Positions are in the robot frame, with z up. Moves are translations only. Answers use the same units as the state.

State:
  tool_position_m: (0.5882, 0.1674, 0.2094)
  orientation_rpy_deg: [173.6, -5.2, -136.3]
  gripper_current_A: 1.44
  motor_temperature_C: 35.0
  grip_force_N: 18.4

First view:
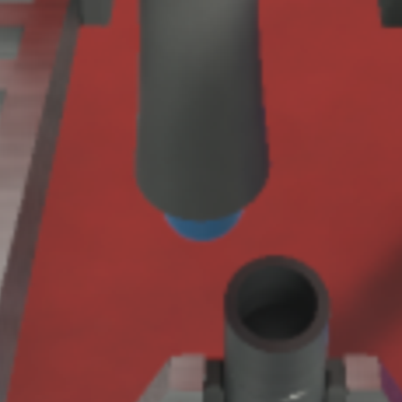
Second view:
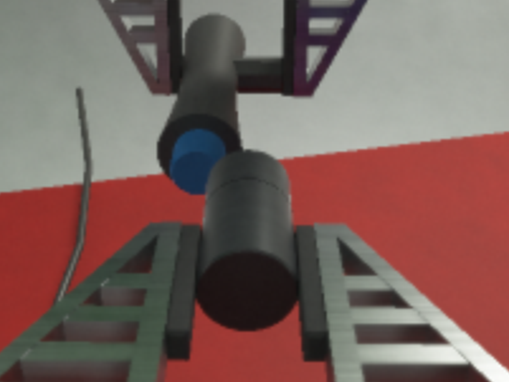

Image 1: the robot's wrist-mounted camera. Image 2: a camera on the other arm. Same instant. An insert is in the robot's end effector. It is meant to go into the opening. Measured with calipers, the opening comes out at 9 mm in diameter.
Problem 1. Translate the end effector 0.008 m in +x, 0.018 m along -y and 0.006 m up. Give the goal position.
(0.5962, 0.1494, 0.2154)
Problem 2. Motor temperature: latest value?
35.0 C
